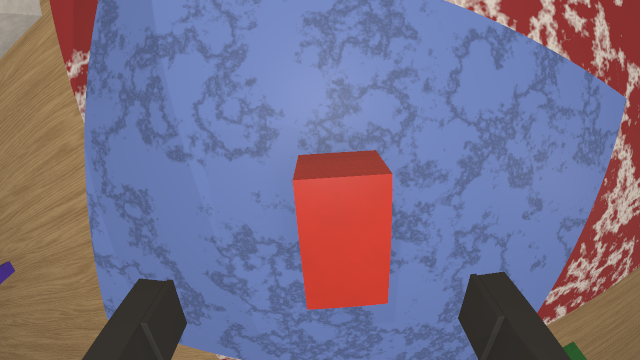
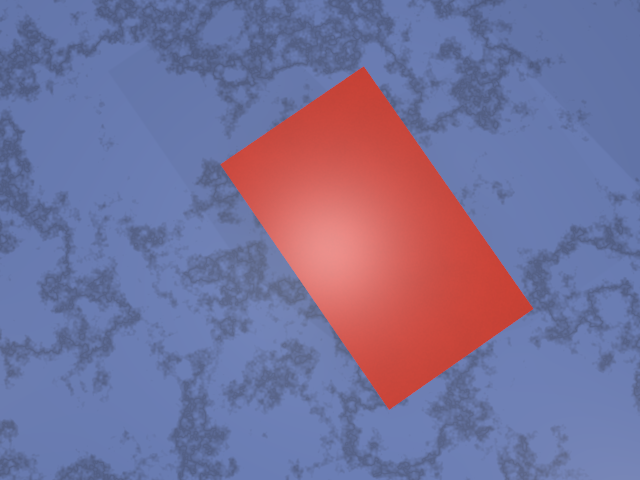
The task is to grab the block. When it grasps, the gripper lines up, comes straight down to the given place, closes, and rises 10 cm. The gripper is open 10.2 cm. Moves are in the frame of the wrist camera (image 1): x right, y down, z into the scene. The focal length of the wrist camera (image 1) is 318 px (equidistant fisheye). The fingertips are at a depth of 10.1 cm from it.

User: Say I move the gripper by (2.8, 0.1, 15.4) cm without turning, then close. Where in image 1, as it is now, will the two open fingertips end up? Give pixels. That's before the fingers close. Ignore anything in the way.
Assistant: (293, 235) and (415, 231)

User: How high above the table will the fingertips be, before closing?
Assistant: 2.9 cm

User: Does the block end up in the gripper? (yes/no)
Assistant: yes

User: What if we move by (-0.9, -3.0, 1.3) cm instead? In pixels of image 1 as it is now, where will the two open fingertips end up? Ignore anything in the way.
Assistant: (168, 215) and (432, 211)

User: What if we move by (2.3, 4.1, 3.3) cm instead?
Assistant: (263, 358) and (468, 344)

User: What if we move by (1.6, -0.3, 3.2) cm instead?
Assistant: (241, 272) and (465, 263)

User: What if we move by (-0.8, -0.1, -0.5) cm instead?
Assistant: (156, 302) and (450, 301)

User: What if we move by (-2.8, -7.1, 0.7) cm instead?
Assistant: (123, 112) and (387, 98)

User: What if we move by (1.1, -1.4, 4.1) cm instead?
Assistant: (235, 244) and (450, 238)

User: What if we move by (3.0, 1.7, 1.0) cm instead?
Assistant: (268, 338) and (510, 316)

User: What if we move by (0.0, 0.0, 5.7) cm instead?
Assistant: (224, 263) and (418, 260)
